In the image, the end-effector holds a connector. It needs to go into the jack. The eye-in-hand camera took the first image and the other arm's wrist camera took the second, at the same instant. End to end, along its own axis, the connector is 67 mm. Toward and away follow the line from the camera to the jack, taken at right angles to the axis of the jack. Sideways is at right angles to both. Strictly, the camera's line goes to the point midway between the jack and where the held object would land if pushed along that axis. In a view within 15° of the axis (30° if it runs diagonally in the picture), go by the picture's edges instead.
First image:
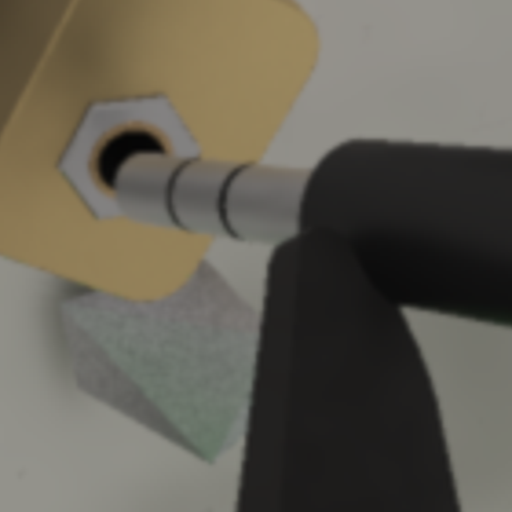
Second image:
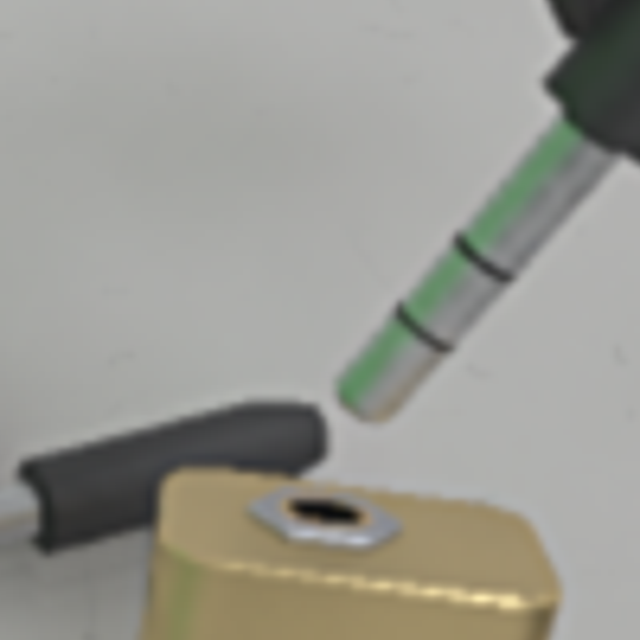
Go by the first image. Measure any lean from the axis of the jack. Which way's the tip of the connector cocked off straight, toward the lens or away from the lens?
Away
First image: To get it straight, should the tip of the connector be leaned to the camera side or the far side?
Lean it 9.3° to the camera side.
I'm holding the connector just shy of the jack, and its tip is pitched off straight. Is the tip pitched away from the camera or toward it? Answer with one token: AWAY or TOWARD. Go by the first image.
AWAY
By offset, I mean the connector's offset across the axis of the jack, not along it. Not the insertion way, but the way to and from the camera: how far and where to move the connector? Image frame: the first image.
2.5 mm farther from the camera
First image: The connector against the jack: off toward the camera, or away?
toward the camera
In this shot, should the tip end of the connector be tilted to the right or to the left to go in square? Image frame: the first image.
It should be tilted to the right.
